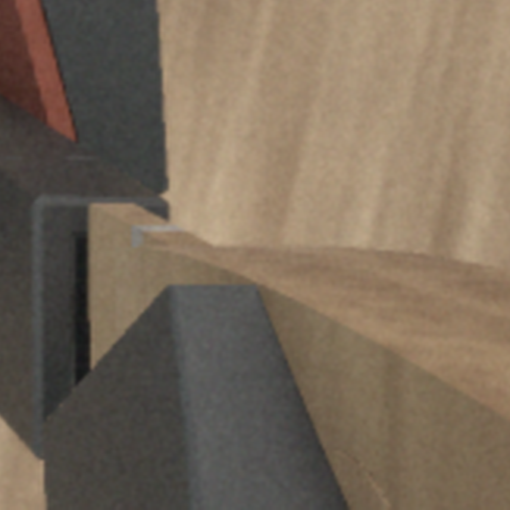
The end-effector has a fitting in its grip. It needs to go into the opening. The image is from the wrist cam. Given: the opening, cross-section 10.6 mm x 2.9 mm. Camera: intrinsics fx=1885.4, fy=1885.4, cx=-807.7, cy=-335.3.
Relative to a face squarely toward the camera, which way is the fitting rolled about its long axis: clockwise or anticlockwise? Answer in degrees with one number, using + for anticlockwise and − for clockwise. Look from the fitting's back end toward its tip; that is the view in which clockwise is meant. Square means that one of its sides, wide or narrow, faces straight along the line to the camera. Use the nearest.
31.9

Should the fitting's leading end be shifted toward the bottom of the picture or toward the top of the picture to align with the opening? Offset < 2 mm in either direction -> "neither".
Down

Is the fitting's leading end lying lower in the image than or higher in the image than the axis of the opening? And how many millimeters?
2.7 mm higher

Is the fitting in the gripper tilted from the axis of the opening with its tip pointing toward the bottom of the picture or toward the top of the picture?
Down

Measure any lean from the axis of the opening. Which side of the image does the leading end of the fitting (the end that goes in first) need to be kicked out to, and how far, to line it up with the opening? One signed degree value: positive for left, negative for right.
-4.2°

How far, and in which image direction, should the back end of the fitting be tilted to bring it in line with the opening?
4.2° to the left
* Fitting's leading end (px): [109, 289]
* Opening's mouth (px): [104, 331]
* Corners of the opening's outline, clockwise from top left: [78, 239], [130, 240], [130, 424], [78, 422]
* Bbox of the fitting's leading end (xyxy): [88, 205, 129, 372]
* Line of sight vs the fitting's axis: 29.6 deg

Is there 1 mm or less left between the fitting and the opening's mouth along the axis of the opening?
Yes
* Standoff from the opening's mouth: 0.6 mm
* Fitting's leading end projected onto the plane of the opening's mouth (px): [104, 285]
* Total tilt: 4.5 deg
